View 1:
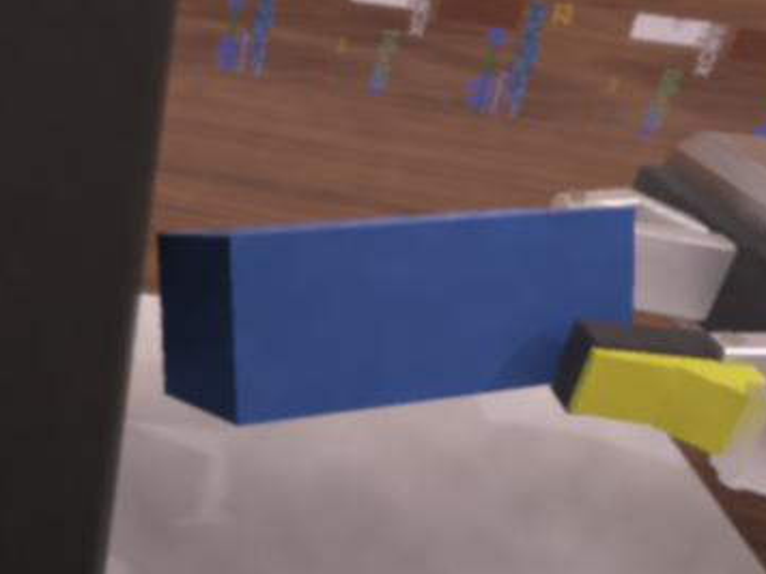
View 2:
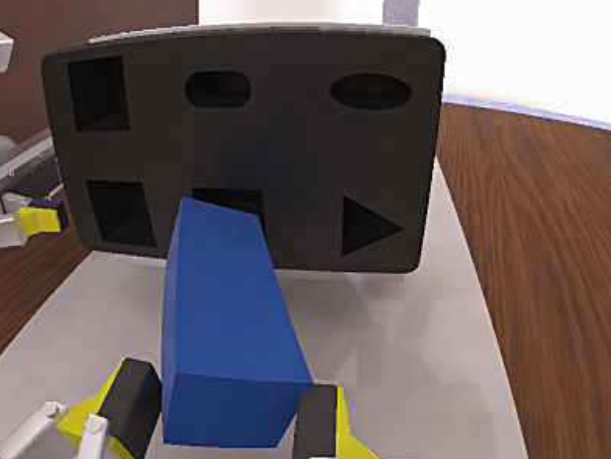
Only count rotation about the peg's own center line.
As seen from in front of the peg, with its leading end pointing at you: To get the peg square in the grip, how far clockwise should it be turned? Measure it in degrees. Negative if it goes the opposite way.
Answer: 23
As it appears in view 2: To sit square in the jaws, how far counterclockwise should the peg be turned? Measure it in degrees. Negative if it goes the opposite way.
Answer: 23
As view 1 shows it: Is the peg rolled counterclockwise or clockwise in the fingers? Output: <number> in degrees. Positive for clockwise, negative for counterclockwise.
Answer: -23
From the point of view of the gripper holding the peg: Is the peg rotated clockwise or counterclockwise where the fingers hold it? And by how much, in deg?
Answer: clockwise, 23°
